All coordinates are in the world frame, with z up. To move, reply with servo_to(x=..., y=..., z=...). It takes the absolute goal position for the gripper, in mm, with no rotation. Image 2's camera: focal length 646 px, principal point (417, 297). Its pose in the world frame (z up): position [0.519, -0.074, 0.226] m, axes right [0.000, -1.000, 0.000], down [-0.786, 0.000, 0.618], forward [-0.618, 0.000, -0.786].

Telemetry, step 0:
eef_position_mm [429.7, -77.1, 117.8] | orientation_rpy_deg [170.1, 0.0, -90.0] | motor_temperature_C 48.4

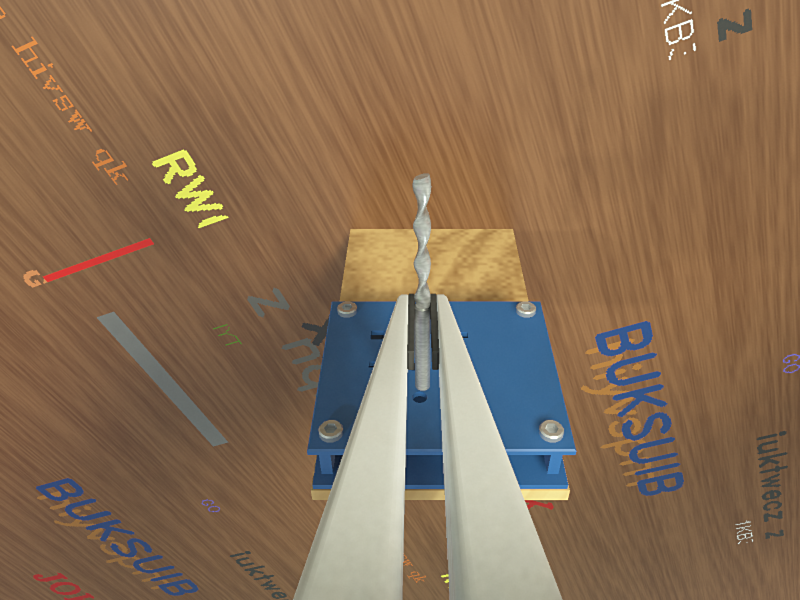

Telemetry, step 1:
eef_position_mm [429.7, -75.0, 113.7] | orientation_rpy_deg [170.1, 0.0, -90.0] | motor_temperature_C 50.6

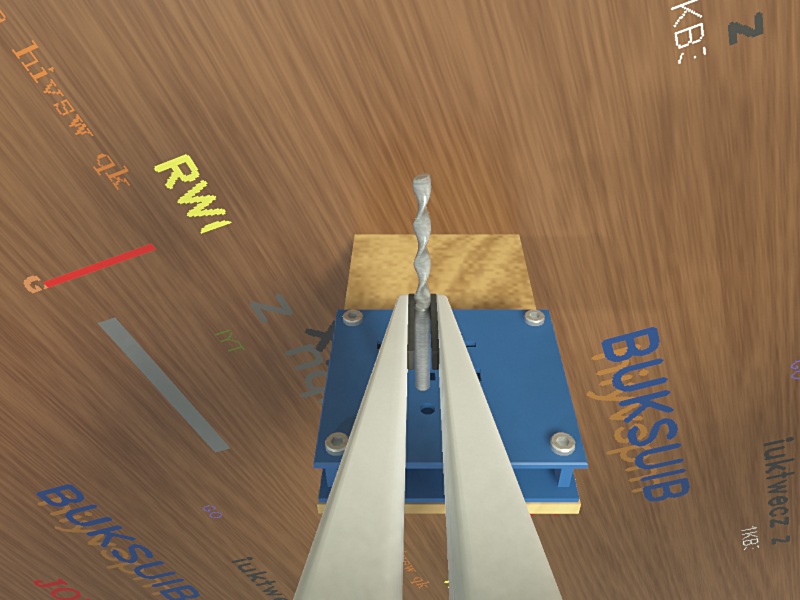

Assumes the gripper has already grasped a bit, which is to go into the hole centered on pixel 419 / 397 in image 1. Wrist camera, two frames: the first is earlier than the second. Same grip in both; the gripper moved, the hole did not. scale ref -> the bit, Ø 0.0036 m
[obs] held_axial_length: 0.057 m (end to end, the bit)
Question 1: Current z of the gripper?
113.7 mm
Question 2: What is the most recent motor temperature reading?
50.6 C
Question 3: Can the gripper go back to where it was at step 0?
servo_to(x=429.7, y=-77.1, z=117.8)
